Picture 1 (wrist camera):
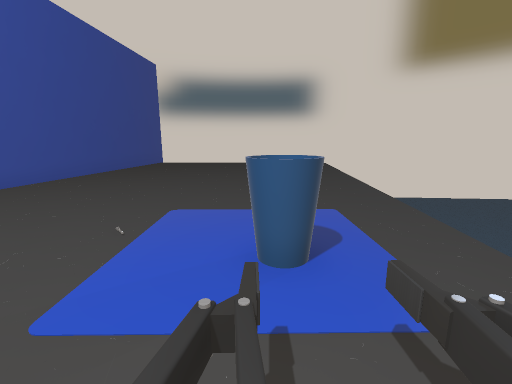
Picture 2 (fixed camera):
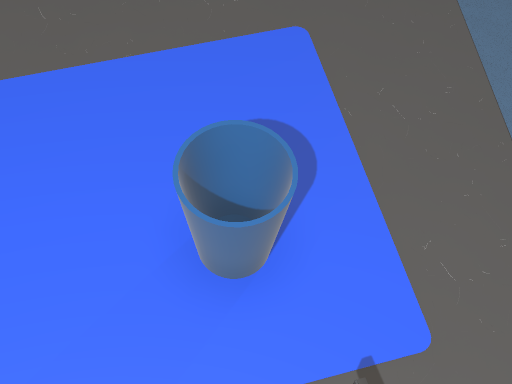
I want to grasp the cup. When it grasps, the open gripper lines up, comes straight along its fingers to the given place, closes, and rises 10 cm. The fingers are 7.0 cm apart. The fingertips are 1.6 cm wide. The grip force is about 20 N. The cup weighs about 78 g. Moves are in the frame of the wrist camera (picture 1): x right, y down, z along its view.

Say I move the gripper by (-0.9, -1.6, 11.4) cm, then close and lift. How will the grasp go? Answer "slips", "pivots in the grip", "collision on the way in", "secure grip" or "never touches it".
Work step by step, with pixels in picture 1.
Open fingertips: (248, 221) and (318, 221)
Their height above the table: 4.6 cm
Way in: clear.
The fingers overlap it by 1.4 cm from their tips.
They meet a corner or a slope.
That's too steep for friction to hold.
Answer: slips
